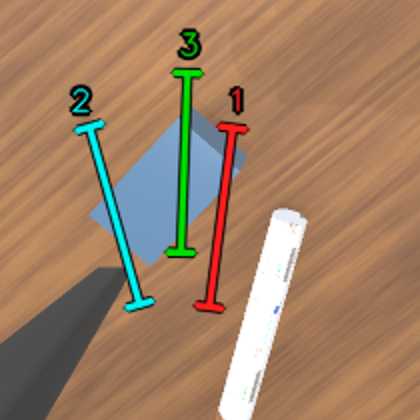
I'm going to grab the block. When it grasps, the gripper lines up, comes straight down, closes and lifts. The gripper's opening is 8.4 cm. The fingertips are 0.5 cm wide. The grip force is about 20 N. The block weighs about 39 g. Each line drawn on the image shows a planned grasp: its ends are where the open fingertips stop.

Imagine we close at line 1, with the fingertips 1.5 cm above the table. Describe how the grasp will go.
It slips out as the fingers close.
